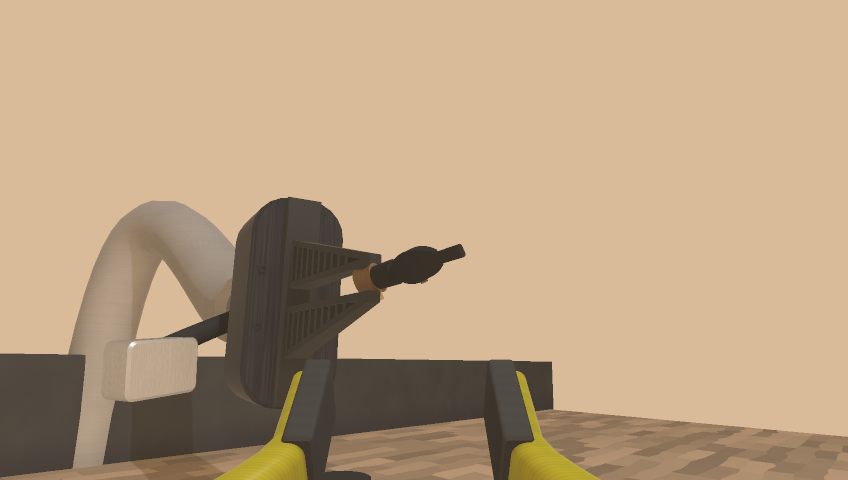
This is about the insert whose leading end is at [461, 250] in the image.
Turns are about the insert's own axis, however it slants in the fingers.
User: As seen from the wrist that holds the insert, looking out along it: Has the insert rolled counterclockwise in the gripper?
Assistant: no
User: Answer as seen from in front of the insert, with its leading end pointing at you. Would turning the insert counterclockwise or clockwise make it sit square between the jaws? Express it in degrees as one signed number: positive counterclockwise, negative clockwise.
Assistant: -29
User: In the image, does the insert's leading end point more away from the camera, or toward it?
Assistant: toward
